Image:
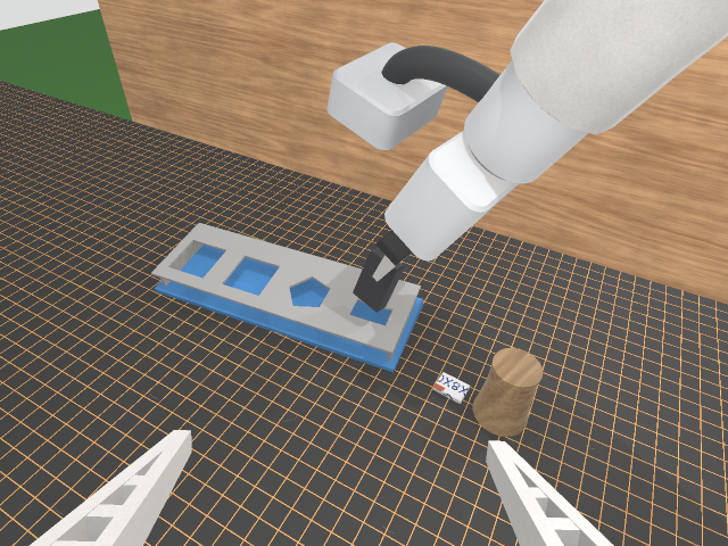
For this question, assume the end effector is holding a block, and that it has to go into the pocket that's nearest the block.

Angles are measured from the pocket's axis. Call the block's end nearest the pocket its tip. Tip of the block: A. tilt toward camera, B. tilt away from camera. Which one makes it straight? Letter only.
B
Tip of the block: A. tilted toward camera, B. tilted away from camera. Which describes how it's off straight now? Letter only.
A
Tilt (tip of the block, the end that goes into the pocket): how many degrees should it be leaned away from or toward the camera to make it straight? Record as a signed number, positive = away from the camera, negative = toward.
11°
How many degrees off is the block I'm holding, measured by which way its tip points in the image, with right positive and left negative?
-20°
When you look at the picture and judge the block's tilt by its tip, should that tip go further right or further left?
The tip should go further right.
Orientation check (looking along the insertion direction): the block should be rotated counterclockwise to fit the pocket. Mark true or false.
True
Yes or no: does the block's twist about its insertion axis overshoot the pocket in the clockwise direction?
Yes
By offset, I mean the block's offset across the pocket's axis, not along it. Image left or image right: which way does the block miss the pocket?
Image left
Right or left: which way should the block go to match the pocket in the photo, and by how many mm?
Right, 1.5 mm
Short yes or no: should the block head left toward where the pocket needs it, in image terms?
No
